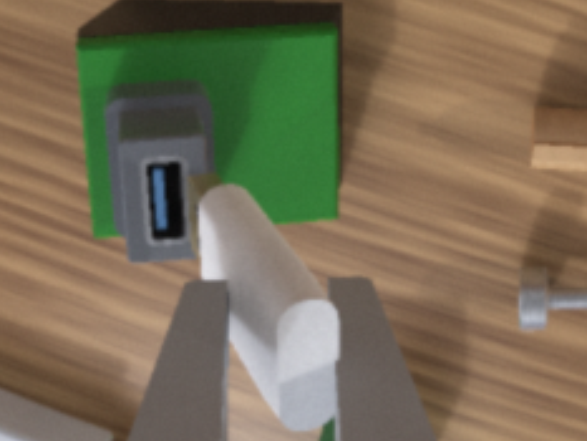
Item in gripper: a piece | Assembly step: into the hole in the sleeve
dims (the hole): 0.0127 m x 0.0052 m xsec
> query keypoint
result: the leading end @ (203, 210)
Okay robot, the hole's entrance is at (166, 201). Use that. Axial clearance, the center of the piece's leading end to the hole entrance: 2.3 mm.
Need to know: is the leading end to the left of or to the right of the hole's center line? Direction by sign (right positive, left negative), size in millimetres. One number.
5.3
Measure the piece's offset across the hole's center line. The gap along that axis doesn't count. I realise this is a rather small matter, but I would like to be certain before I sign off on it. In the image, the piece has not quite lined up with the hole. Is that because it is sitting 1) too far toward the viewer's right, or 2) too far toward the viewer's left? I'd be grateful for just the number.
1
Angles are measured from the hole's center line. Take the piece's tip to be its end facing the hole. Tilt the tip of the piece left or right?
Right
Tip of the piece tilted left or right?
Left
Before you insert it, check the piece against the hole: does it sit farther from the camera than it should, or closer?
Farther
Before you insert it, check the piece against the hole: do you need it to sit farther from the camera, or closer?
Closer
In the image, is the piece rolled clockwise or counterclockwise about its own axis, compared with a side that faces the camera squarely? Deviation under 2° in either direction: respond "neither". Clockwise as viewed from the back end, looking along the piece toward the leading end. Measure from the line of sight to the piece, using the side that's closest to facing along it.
Clockwise
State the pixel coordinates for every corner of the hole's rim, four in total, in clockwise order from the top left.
(145, 163), (181, 160), (185, 238), (151, 240)
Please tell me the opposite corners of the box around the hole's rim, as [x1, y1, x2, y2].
[145, 160, 185, 240]
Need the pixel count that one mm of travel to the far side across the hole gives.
6.1
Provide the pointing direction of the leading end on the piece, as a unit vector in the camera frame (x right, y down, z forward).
[-0.34, -0.30, 0.89]
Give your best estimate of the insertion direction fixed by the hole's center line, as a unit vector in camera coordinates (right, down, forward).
[-0.16, -0.32, 0.93]
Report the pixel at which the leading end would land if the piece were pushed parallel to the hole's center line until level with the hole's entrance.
(202, 204)
